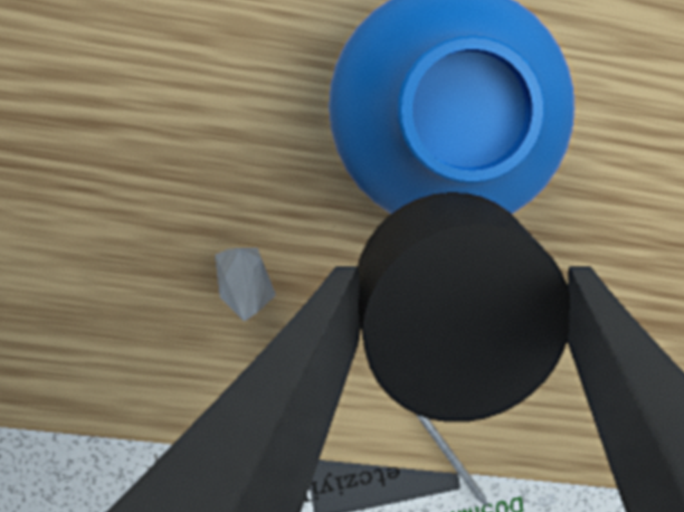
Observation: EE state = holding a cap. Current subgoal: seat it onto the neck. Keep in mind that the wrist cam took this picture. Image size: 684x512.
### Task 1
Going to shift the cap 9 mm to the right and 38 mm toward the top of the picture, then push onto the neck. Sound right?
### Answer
No. Tilt the cap's back end 5° to the left and 9° toward the top of the picture, pivoting on its leading end. Then make that move, and push it straight on.

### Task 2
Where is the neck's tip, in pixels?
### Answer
(473, 110)

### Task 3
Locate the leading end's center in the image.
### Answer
(447, 281)

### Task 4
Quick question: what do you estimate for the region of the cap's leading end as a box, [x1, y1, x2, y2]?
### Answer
[354, 191, 536, 365]

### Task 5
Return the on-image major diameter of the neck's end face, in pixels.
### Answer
143 px

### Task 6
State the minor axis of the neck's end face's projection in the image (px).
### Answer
140 px

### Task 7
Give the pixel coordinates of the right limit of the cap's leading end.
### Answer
(536, 275)

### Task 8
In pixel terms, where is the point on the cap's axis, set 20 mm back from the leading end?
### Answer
(467, 320)

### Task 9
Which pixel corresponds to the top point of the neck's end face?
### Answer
(473, 38)

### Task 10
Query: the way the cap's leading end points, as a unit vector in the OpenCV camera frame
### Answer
[-0.21, -0.23, 0.95]

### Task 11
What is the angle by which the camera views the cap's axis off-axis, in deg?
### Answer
25°

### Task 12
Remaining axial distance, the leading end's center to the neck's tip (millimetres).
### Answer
Can't tell exactly when looking along the axis: probably 16 to 35 mm. A look from the side would settle it.

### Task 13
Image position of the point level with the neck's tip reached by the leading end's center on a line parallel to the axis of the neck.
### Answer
(439, 261)
